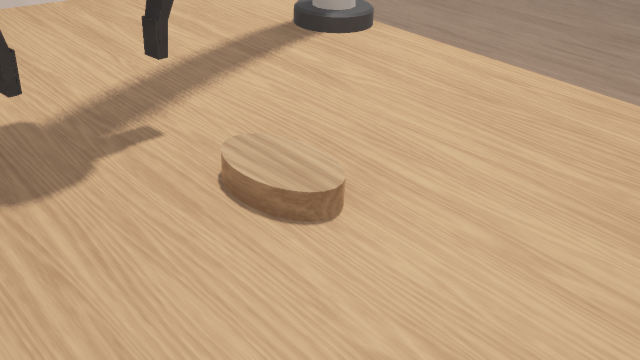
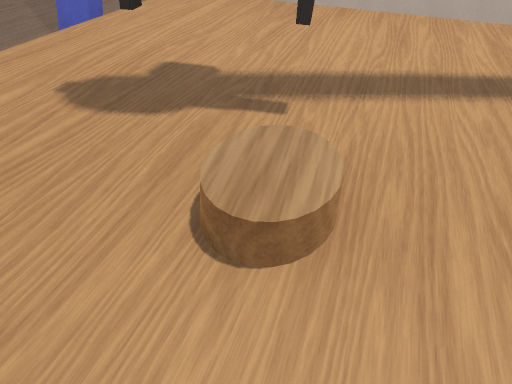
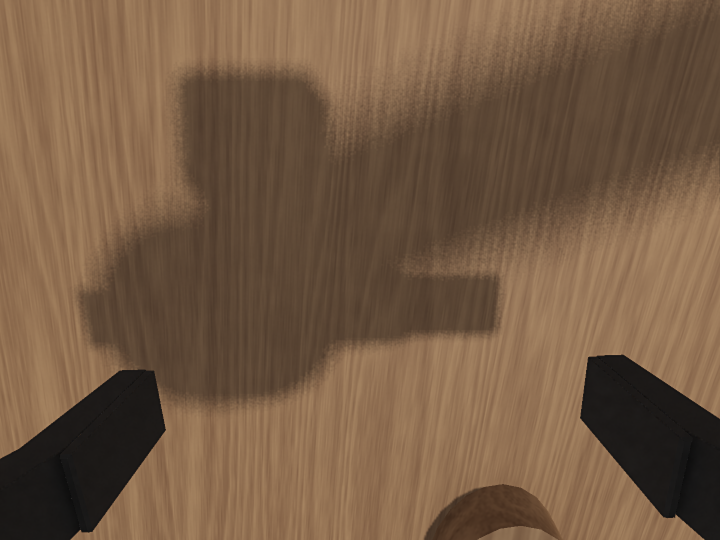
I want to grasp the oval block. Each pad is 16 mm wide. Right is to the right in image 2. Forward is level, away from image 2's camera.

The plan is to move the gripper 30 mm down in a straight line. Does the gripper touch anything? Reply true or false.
false
